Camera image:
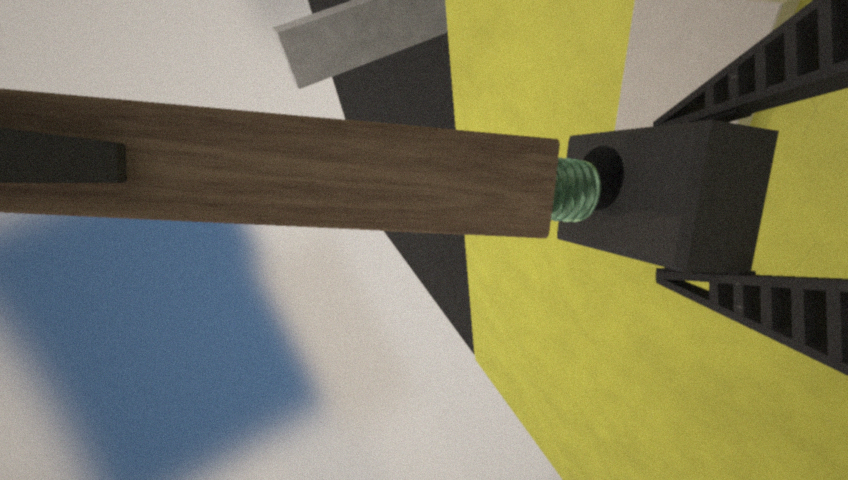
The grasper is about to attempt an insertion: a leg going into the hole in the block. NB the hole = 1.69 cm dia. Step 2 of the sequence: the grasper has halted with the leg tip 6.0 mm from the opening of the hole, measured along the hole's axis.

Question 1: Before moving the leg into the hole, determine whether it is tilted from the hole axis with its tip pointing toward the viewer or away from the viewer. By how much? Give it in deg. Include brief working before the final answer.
If it were straight, the leg would be seen about 50° from end-on
It's seen about 50° from end-on
Its rear end leans 50 - 50 = 0°
Answer: 0 degrees
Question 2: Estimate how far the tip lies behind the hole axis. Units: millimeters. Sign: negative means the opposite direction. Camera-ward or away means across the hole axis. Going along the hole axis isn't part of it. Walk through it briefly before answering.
Tip at (579, 191), hole at (598, 178)
Gap along the axis ≈ 6.0 mm
Pushed straight in, it lands at (598, 192)
Its miss has a component of 2.1 px toward the viewer
Scale that way ≈ 2.78 px/mm
Offset = 2.1 / 2.78 = 0.8 mm
Answer: -0.8
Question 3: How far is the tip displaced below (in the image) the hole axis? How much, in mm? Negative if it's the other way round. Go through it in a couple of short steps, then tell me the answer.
Tip at (579, 191), hole at (598, 178)
Gap along the axis ≈ 6.0 mm
Pushed straight in, it lands at (598, 192)
Its miss has a component of 14.1 px toward the bottom of the picture
Scale that way ≈ 3.9 px/mm
Offset = 14.1 / 3.9 = 3.6 mm
Answer: 3.6
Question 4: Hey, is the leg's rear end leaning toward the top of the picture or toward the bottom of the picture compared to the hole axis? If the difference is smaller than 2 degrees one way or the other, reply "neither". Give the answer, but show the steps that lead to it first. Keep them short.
Tip at (579, 191)
50 mm back along its center line: (389, 178)
If it were straight, that would be at (389, 177)
The difference has a component of 0.4 px toward the bottom of the picture
At about 4.7 px/mm, that's 0.4 / 4.7 = 0.1 mm
Its rear end leans asin(0.1 / 50) = 0° that way
Answer: neither
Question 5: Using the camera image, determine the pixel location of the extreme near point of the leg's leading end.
(600, 193)
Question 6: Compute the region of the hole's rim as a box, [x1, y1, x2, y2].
[576, 145, 624, 210]
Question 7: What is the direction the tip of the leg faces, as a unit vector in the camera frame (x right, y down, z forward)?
[0.94, 0.02, 0.33]
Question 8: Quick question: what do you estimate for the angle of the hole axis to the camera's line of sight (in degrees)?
48 degrees
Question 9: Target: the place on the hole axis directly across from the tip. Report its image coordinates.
(579, 176)
